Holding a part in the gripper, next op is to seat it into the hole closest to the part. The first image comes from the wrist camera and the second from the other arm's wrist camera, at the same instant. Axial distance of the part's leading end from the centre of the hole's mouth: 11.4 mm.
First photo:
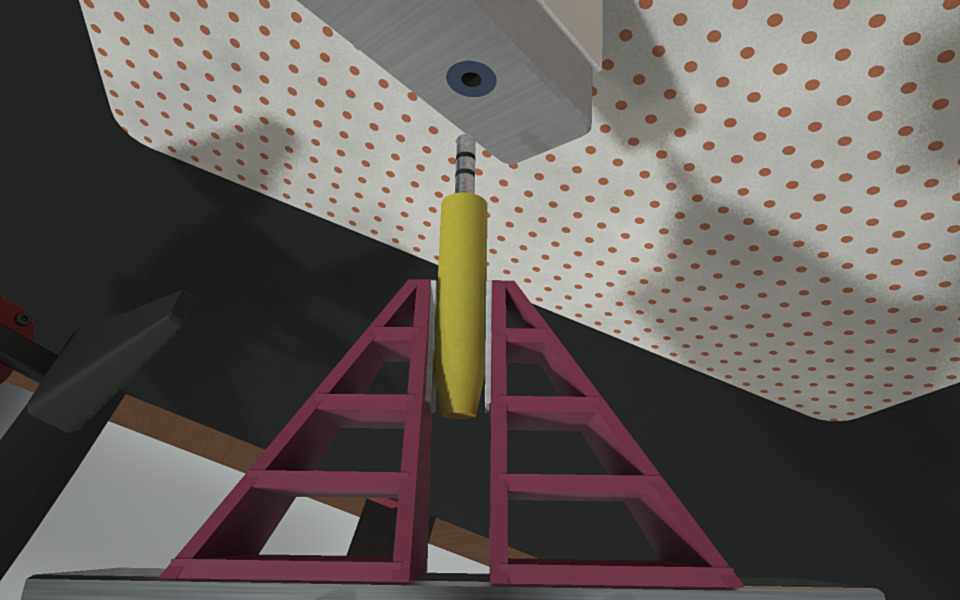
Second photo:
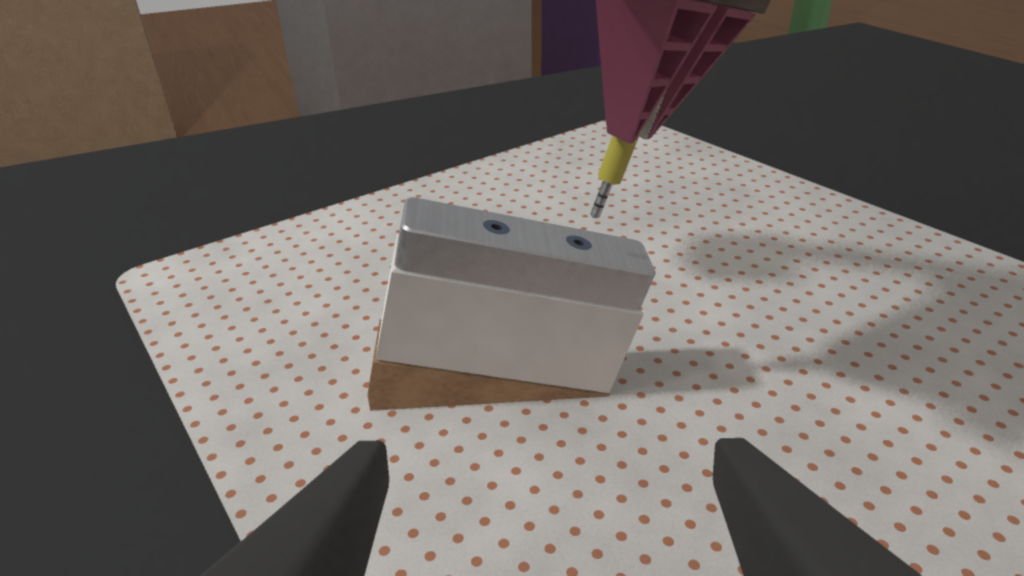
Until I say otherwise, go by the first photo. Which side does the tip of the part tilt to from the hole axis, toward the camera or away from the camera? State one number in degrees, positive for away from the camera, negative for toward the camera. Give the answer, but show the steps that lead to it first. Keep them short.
If it were straight, the part would be seen about 53° from end-on
It's seen about 53° from end-on
Its back end leans 53 - 53 = 0°
Answer: 0

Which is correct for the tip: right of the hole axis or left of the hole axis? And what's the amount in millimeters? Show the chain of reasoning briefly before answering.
Tip at (466, 137), hole at (471, 79)
Gap along the axis ≈ 11.4 mm
Pushed straight in, it lands at (471, 88)
Its miss has a component of 1.3 px right
Scale that way ≈ 5.36 px/mm
Offset = 1.3 / 5.36 = 0.2 mm
Answer: Right, 0.2 mm

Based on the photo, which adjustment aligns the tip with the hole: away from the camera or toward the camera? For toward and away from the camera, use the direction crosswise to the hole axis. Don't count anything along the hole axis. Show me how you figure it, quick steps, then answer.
The first photo: tip at (466, 137), hole at (471, 79)
The second photo: tip at (594, 216), hole at (578, 242)
Let g be the gap along the axis, d the offset away from the first photo's camera, and s the offset to the right in the first photo
s ≈ 0.2 mm
In the first photo it looks 10.0 mm out along the axis: 0.75 g + 0.67 d = 10.0
In the second photo it looks 9.8 mm out along the axis: 0.89 g - 0.21 d + 0.4 s = 9.8
Solving: g = 11.4 mm, d = 2.1 mm
Answer: Toward

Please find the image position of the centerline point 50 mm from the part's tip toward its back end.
(458, 412)

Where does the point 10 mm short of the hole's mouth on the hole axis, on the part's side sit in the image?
(466, 123)

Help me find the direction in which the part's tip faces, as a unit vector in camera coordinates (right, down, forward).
[0.01, -0.93, 0.37]

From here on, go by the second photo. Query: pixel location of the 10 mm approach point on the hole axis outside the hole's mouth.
(587, 217)

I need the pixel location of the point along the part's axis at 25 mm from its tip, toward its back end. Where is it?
(621, 147)

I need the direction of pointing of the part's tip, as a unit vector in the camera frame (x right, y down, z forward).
[-0.28, 0.83, 0.48]

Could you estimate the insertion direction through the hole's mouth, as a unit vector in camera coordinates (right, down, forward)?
[-0.24, 0.81, 0.53]

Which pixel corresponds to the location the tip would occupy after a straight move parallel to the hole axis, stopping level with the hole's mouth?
(584, 245)

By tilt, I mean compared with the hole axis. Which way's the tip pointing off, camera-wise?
Toward the camera.
